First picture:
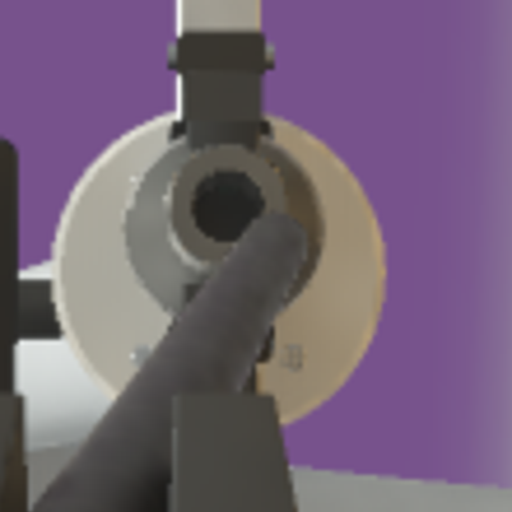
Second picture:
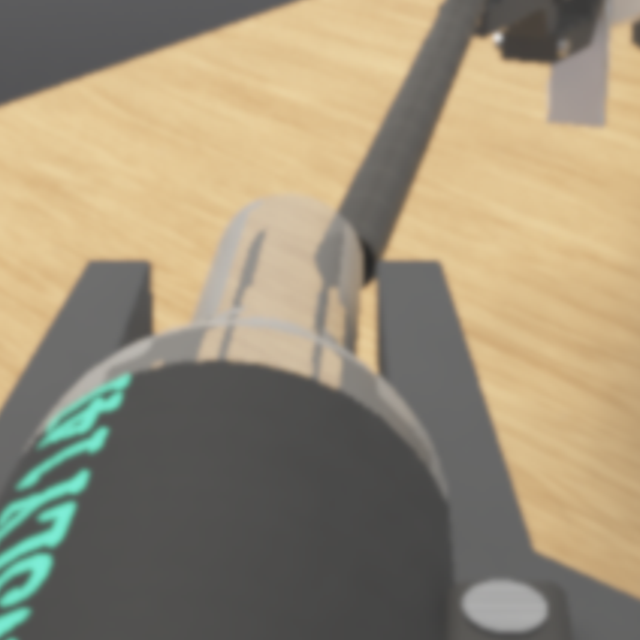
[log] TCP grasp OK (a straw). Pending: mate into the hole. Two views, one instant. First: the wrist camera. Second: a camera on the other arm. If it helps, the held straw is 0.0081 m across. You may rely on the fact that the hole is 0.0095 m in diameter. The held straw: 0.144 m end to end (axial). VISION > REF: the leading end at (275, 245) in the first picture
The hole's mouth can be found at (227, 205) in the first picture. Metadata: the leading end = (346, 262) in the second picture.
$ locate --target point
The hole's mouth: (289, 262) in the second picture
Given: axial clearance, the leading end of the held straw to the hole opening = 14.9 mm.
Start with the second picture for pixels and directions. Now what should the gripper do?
Tilt the straw's tail end 9° to the left and 8° away from the viewer, pivoting on its leading end. Shift the straw 6.5 mm to the left and 4.8 mm toward the viewer. Then slide it straight in.
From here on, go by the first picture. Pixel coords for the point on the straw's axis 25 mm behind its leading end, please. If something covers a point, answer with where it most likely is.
(256, 275)
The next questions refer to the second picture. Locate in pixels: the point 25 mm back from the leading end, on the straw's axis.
(384, 179)
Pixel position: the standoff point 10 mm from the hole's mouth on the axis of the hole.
(295, 231)
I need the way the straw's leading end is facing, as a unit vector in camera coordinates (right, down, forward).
[-0.22, 0.36, -0.91]
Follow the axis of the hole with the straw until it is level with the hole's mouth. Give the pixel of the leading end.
(342, 311)
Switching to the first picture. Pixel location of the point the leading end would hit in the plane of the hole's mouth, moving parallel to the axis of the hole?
(271, 250)
